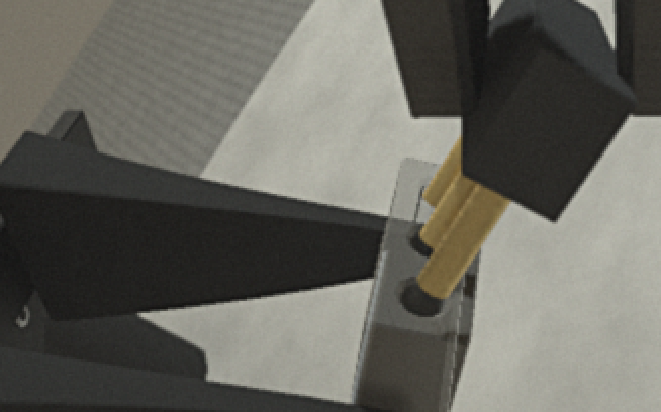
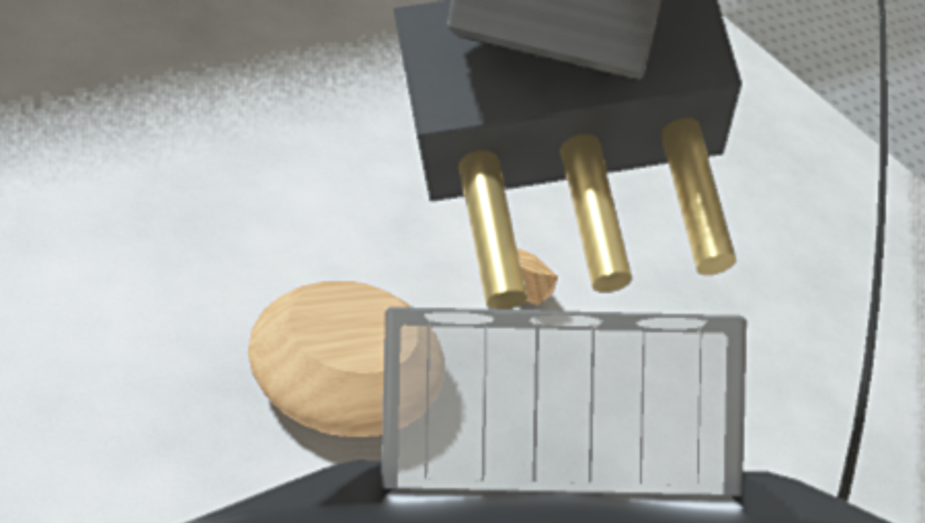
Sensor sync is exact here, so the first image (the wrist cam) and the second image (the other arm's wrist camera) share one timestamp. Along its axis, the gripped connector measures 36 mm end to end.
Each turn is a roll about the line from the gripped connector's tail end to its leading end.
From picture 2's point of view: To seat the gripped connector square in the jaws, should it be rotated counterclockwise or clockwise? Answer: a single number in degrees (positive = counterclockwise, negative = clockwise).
8.6
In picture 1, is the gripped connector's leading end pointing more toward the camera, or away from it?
Away
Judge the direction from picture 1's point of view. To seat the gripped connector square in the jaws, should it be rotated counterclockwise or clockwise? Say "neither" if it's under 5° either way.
Clockwise
